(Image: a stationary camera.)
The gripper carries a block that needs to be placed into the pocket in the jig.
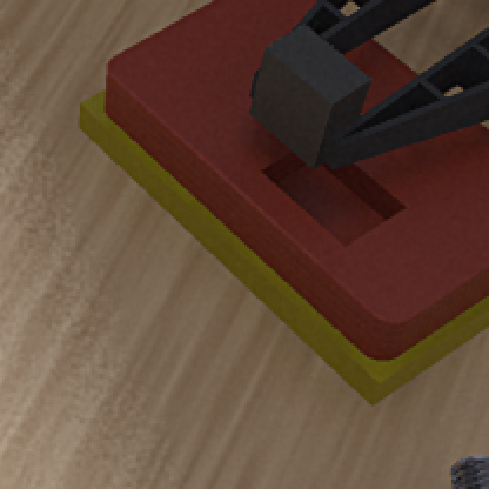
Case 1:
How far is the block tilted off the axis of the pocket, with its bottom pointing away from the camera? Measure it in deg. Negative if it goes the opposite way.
2
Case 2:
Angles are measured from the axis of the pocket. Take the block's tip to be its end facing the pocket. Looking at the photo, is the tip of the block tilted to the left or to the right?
To the left.
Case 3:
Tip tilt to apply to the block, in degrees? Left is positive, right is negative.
-2°
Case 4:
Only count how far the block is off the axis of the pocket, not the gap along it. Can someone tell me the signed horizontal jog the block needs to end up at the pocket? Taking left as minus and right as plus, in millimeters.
+9.4 mm
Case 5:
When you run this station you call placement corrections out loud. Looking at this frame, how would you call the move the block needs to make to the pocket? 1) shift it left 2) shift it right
2
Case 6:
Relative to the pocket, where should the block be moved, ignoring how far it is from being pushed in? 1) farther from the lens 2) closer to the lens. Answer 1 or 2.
2
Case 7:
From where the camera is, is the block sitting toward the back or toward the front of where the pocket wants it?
back
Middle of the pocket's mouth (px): [332, 189]
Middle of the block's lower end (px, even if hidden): [299, 131]
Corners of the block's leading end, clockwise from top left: [253, 116], [285, 95], [345, 146], [312, 167]
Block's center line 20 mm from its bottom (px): [316, 69]
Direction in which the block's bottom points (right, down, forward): [0.03, 0.61, 0.79]
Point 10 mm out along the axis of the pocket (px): [339, 158]
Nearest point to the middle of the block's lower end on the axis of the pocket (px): [338, 164]
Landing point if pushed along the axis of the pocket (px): [293, 155]
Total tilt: 3°
